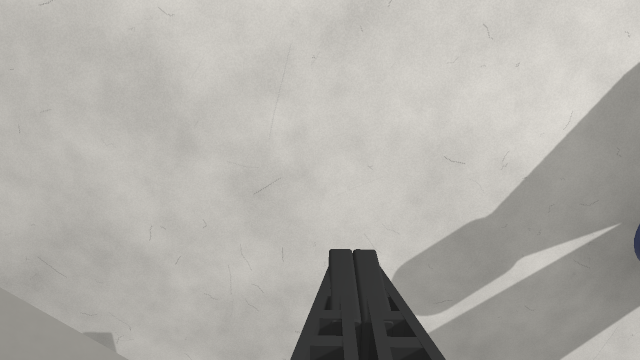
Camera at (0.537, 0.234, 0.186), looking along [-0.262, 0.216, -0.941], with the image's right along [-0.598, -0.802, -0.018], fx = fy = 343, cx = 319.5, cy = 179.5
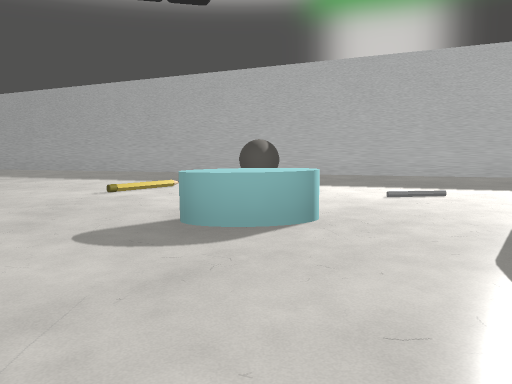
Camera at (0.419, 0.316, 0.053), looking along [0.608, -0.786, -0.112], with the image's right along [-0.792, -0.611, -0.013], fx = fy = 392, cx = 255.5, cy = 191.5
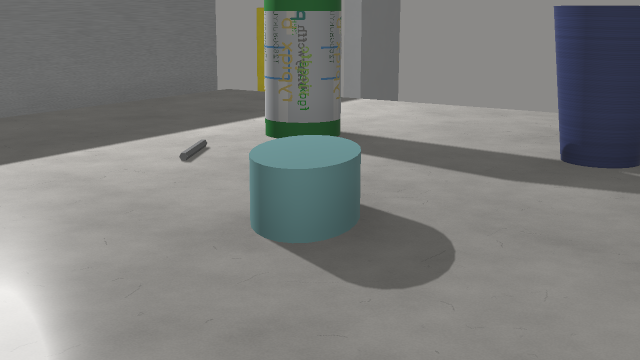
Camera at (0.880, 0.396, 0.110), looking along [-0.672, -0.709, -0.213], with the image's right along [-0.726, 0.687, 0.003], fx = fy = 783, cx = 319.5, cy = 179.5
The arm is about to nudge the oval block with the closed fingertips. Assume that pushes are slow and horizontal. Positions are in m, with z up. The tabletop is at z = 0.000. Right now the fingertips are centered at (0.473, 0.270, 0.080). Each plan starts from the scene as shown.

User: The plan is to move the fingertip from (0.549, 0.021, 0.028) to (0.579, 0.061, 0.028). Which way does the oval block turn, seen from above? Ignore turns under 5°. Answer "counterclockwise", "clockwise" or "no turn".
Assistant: no turn

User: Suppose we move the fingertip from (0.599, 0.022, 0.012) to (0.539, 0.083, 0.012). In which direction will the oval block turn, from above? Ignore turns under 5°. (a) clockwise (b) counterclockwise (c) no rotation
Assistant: a

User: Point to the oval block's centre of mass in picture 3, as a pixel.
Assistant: (306, 183)

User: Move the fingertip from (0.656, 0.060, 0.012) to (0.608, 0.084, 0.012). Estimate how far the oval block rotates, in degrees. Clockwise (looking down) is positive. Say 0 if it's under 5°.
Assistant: 0

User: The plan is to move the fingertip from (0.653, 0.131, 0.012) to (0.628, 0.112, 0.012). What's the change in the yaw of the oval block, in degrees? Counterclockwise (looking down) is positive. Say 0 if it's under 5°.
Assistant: 0

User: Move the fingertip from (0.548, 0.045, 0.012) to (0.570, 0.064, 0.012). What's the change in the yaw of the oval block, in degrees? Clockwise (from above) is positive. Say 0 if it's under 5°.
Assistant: 0

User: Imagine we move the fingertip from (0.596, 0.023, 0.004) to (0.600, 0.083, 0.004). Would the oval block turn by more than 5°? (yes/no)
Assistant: no
